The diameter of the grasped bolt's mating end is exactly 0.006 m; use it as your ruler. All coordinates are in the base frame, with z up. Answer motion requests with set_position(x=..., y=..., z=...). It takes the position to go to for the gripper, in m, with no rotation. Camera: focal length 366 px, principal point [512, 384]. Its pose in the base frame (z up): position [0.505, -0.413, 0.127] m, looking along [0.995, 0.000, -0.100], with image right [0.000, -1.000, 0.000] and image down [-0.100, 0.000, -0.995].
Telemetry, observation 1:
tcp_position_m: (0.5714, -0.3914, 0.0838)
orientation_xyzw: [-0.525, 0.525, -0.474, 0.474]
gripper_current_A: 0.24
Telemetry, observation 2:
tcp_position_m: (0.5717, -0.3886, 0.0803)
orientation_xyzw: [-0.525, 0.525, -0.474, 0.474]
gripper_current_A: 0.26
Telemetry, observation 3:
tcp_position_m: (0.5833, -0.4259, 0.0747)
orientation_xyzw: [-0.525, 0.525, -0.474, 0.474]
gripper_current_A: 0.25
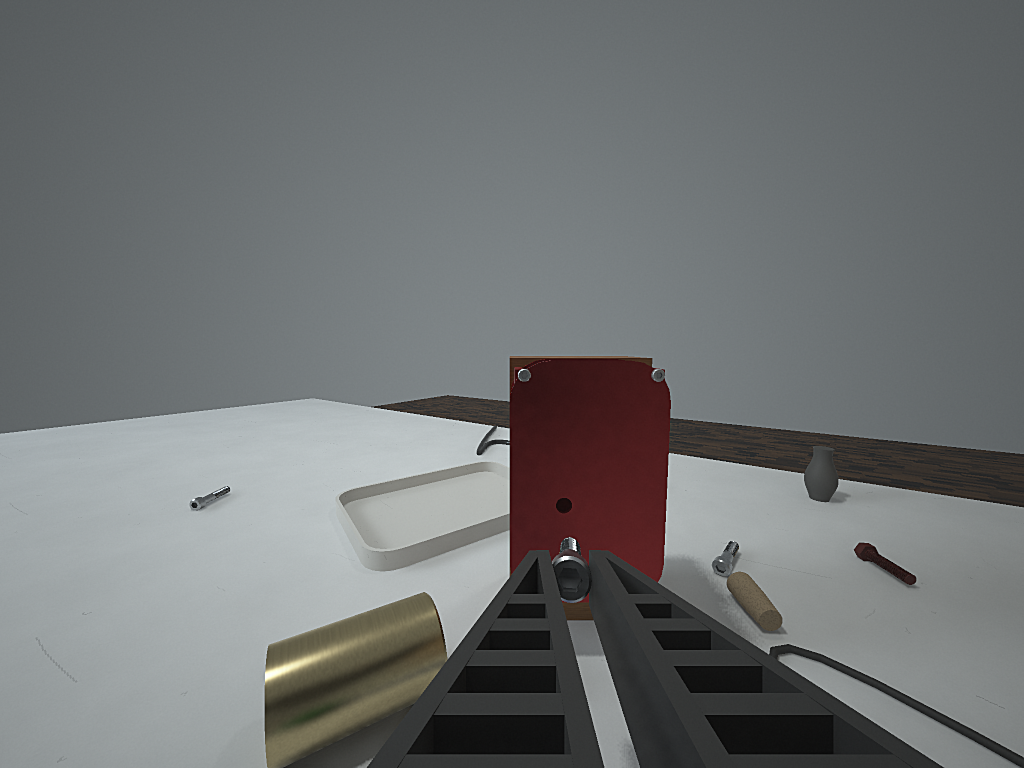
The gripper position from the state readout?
(0.5833, -0.4259, 0.0747)

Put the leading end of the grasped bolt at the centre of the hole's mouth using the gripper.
set_position(x=0.6168, y=-0.4288, z=0.0728)
